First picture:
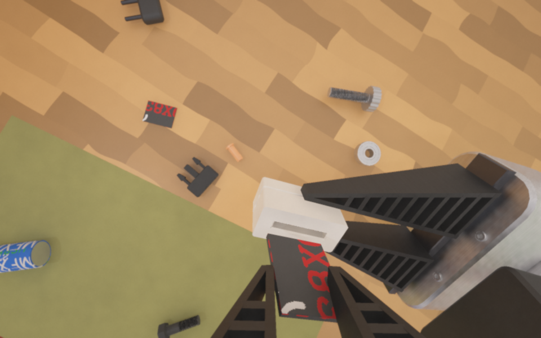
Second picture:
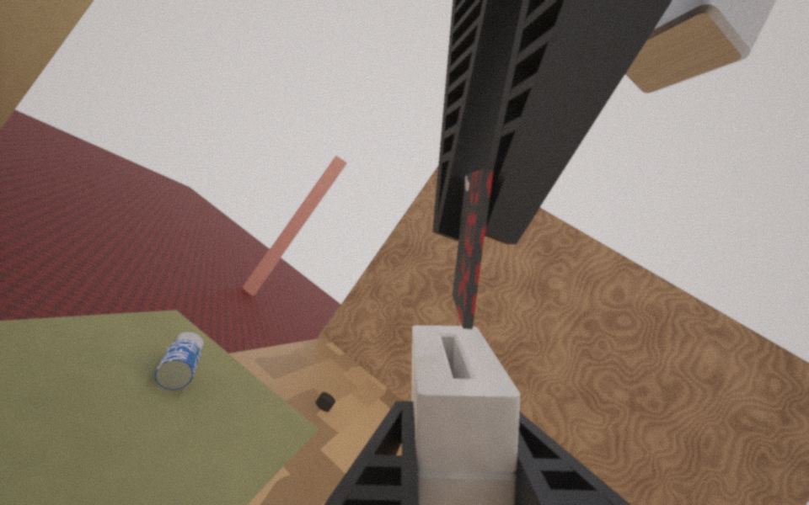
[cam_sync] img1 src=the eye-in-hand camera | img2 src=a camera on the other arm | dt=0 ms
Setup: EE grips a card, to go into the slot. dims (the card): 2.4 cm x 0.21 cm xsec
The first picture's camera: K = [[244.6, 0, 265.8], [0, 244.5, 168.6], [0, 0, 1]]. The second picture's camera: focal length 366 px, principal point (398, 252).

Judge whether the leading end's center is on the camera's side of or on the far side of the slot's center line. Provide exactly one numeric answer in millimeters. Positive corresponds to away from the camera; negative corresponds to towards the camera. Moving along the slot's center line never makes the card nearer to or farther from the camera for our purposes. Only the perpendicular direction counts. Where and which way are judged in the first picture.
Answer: -4.2
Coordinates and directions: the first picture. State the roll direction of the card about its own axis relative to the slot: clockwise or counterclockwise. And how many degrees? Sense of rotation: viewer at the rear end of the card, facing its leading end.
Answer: Clockwise, 2°
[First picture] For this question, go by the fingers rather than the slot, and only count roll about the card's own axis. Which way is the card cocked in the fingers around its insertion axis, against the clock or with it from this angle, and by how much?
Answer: With the clock, 20°
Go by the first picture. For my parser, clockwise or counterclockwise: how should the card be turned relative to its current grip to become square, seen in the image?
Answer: counterclockwise
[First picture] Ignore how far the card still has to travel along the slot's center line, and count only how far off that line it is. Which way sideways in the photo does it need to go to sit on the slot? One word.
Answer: right
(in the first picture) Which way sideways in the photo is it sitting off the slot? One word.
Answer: left
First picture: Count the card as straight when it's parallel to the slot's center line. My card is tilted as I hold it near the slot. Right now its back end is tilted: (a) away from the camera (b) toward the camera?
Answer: b
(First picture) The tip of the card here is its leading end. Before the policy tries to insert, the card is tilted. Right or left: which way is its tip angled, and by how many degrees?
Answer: Left, 5 degrees
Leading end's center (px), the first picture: (294, 240)
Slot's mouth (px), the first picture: (300, 231)
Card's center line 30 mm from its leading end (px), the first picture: (315, 312)
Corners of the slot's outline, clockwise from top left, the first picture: (274, 222), (327, 234), (324, 239), (271, 228)
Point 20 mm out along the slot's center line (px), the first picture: (308, 270)
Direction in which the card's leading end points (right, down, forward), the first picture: [-0.12, -0.47, 0.87]
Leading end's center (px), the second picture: (460, 310)
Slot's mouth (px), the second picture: (454, 352)
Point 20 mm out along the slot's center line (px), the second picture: (456, 264)
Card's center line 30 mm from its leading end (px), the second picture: (476, 182)
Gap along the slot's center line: 8.3 mm
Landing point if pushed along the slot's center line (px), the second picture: (459, 345)
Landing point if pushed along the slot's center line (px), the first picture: (291, 225)
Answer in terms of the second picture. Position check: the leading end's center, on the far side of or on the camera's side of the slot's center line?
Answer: Far side
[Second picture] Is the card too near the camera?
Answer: No
